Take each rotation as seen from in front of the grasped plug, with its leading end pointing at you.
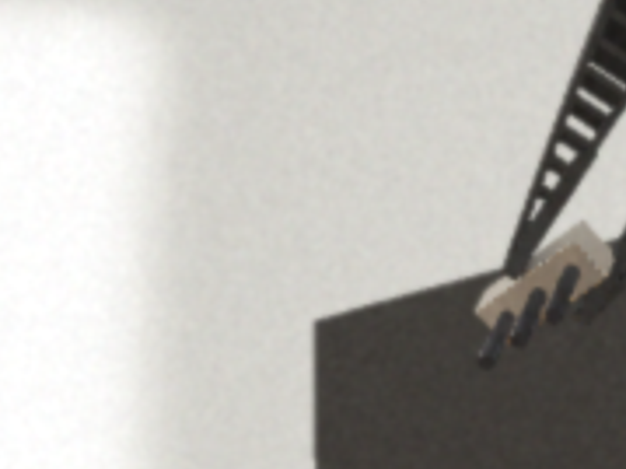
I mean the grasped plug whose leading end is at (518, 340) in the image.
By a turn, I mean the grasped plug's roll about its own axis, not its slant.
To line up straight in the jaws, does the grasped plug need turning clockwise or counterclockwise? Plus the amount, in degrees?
counterclockwise, 15°
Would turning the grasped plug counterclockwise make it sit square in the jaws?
yes
